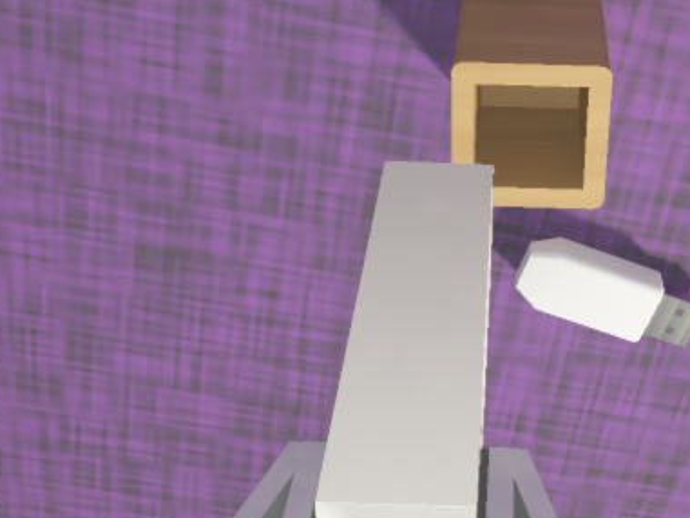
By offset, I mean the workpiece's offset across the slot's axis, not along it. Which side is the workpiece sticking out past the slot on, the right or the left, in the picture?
left
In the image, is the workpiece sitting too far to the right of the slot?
No
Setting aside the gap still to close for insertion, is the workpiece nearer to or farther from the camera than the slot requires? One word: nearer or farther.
farther
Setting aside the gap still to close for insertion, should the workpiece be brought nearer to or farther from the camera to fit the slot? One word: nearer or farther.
nearer
